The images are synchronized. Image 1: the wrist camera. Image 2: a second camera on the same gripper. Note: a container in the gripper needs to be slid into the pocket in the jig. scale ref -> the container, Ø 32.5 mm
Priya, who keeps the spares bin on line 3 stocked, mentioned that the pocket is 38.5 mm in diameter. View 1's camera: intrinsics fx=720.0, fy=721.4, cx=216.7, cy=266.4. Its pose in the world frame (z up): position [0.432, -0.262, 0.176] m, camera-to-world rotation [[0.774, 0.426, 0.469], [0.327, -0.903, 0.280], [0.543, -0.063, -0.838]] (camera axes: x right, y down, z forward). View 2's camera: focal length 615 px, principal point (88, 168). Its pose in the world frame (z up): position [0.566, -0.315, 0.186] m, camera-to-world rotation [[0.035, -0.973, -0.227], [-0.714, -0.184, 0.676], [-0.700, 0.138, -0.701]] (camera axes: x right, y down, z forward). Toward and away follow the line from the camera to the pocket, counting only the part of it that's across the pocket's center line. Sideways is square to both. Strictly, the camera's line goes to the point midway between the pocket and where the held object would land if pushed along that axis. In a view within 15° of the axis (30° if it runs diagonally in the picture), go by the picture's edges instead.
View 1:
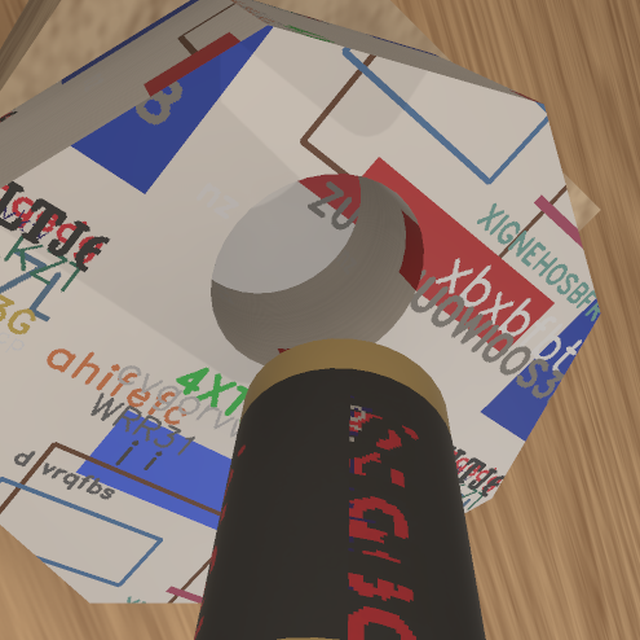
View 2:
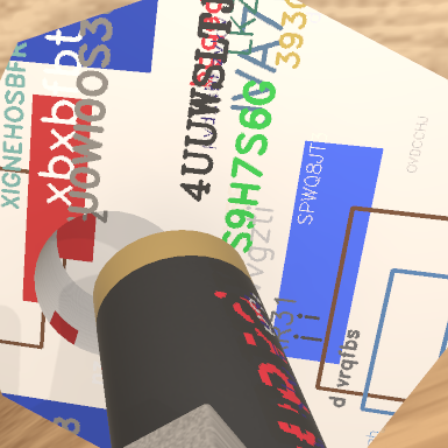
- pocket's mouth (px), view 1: (319, 279)
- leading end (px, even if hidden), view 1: (343, 414)
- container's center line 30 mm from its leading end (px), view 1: (339, 568)
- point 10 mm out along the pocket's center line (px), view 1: (341, 309)
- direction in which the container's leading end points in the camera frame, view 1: [0.17, -0.48, 0.86]
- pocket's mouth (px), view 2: (111, 286)
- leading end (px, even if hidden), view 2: (168, 284)
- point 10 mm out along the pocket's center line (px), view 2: (107, 305)
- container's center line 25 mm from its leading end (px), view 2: (196, 383)
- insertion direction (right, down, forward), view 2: [0.14, -0.25, 0.96]
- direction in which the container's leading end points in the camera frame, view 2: [-0.08, -0.54, 0.84]
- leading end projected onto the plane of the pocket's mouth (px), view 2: (169, 255)
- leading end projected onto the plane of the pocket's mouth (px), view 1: (310, 357)
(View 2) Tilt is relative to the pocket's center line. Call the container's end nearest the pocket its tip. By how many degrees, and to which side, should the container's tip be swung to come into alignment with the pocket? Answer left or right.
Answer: 15 degrees, right
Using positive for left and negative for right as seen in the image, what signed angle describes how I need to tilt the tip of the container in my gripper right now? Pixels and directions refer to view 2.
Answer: -15°
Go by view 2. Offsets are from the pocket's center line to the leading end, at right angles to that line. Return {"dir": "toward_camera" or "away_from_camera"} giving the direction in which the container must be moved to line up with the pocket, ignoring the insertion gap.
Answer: {"dir": "away_from_camera"}
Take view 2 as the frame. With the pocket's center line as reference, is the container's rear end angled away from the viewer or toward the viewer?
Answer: away
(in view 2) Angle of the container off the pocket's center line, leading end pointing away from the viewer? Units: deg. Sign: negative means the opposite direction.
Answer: -17
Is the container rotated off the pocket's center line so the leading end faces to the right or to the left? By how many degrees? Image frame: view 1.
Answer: right, 19°
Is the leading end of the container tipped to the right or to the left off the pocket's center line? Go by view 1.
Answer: right
